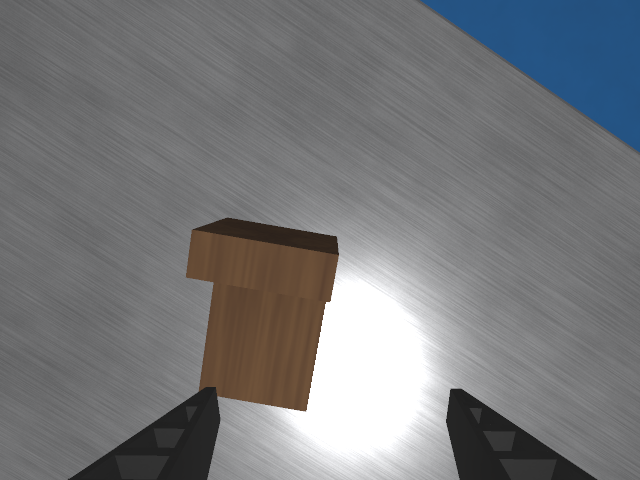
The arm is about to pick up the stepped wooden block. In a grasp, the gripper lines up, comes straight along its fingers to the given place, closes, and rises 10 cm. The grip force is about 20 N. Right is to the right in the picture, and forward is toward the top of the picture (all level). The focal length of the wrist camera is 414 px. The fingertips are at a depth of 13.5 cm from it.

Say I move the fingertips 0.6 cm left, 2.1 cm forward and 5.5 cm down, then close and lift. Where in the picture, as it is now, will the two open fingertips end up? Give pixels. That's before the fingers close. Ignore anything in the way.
[236, 295] and [402, 295]

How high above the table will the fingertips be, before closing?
3.2 cm

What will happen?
A finger catches its edge, and pushes it aside.
